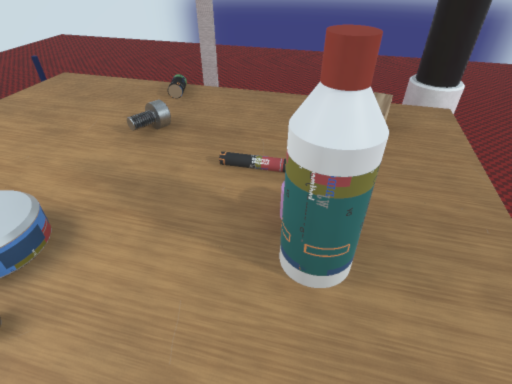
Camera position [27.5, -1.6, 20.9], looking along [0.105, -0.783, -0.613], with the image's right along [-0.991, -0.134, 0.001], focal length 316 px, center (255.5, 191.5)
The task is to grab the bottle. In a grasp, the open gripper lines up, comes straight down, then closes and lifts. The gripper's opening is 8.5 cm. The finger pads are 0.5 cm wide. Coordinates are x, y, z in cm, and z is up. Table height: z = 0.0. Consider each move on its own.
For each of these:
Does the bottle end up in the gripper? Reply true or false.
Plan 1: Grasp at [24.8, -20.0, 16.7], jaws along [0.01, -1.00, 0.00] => true
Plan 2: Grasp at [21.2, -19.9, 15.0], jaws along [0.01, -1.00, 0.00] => false
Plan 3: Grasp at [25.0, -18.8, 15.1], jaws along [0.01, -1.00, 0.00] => true
